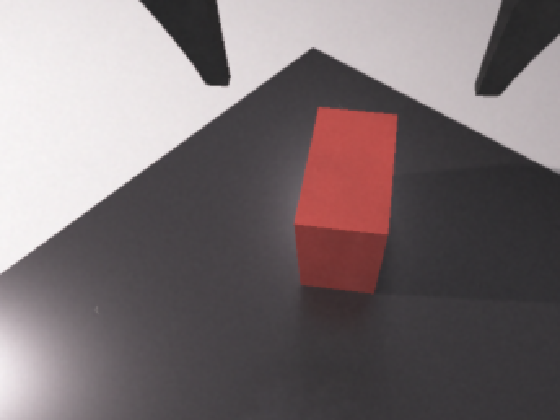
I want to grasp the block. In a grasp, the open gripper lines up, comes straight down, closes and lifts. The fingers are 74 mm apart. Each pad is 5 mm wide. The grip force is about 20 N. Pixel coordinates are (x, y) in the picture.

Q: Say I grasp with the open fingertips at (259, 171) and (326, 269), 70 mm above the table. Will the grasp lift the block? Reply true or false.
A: false
